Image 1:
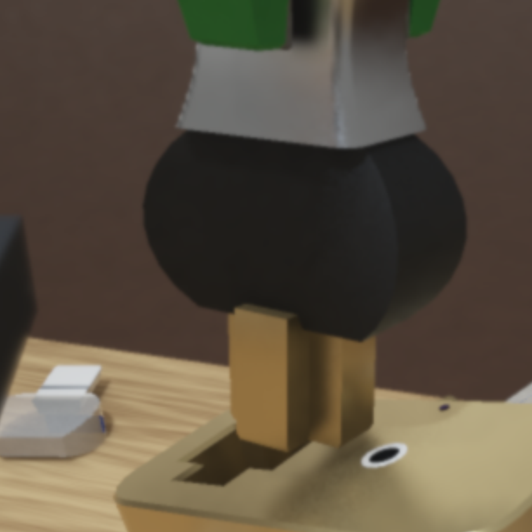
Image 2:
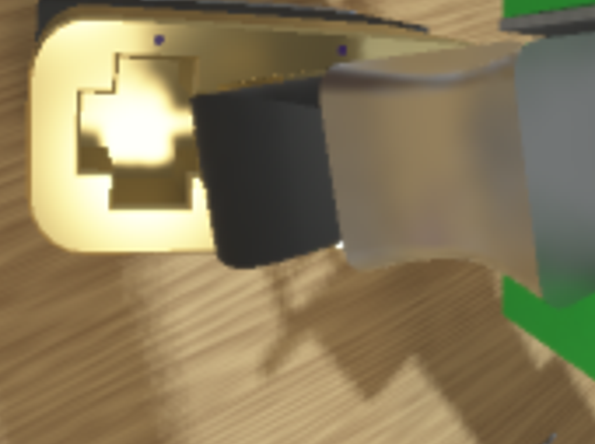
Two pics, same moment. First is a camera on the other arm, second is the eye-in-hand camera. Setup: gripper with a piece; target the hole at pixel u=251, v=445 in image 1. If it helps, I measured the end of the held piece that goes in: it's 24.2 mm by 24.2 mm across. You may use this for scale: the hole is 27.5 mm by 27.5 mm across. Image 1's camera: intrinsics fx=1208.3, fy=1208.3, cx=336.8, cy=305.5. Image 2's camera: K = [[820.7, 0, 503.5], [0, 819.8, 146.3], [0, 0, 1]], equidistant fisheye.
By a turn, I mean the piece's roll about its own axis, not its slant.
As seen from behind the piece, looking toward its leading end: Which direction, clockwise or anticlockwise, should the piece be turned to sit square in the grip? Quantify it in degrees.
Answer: 10° clockwise
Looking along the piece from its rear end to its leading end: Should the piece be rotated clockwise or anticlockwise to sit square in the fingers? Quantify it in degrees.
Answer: 10° clockwise
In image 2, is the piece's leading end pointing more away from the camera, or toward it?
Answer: Away
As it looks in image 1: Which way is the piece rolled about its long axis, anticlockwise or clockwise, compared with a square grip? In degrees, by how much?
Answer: 10° anticlockwise
